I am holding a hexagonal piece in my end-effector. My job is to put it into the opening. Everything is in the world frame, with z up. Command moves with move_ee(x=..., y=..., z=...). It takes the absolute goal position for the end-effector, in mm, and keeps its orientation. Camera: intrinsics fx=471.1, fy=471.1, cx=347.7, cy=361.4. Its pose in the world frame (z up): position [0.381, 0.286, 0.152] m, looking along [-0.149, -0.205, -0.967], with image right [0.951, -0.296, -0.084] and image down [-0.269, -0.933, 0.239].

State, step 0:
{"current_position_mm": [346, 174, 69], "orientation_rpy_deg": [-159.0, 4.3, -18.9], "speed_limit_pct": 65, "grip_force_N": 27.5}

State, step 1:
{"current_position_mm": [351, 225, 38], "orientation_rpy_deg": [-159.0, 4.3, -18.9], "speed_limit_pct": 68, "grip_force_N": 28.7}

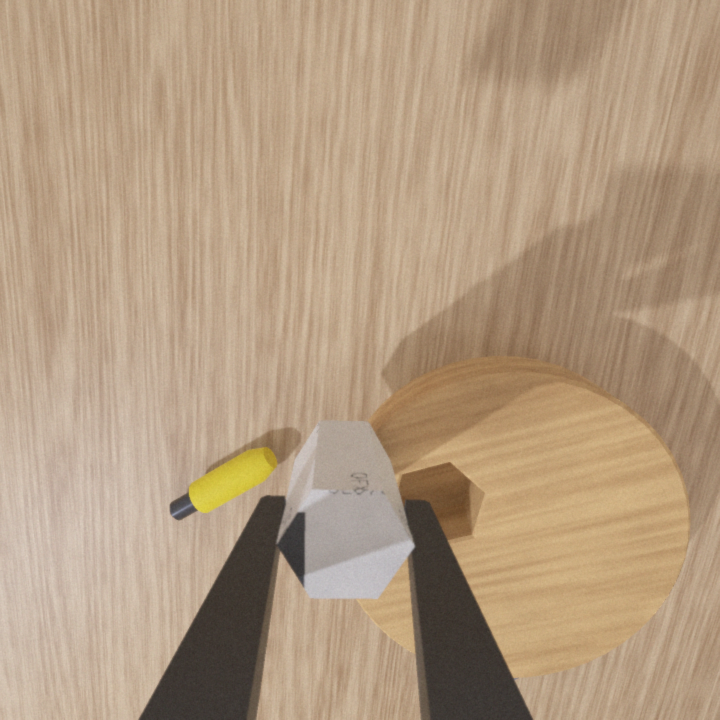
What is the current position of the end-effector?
[351, 225, 38]
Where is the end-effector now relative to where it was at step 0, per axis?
[5, 51, -31]
